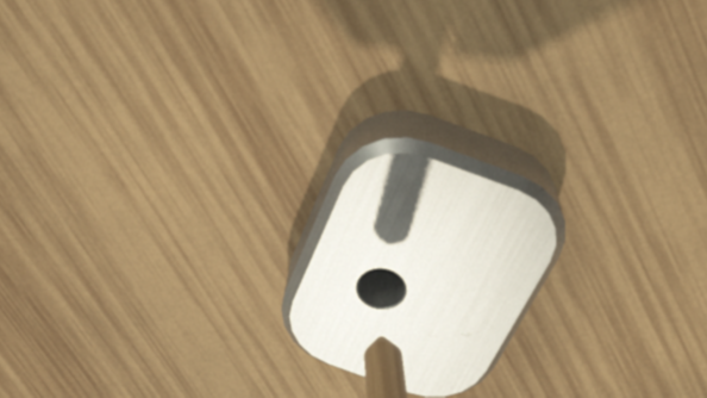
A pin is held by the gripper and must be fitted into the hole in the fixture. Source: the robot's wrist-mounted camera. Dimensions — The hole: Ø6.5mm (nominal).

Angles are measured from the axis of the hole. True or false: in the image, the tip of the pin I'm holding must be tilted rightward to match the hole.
True
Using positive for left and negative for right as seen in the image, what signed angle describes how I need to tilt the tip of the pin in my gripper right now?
-5°
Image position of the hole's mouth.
[381, 289]
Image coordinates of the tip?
[381, 339]
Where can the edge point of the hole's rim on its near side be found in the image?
[382, 269]
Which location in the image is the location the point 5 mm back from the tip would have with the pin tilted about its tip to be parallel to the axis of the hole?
[380, 367]
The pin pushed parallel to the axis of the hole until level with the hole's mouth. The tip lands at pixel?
[383, 287]
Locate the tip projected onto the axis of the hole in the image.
[379, 341]
